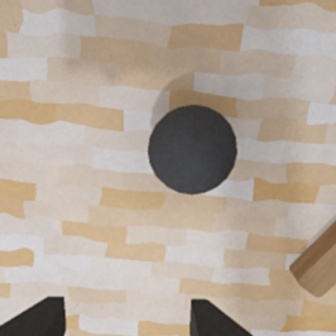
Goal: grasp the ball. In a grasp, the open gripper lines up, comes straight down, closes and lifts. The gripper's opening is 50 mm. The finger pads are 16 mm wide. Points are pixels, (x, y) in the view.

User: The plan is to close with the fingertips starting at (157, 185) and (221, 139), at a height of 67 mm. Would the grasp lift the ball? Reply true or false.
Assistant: false
